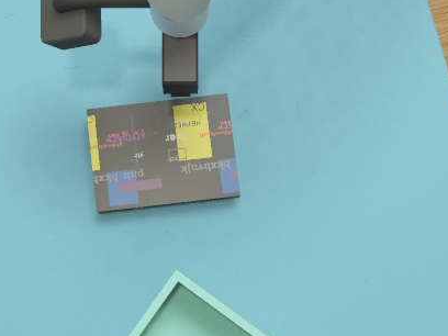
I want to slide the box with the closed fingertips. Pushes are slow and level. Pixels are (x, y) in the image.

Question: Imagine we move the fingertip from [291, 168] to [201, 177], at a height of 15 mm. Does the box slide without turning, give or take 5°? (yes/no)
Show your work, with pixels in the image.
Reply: In the image, it goes mostly left.
The center of mass is at [163, 153].
The push's line passes below the center of mass.
Pushing left, below the center of mass, turns it clockwise.
Answer: no
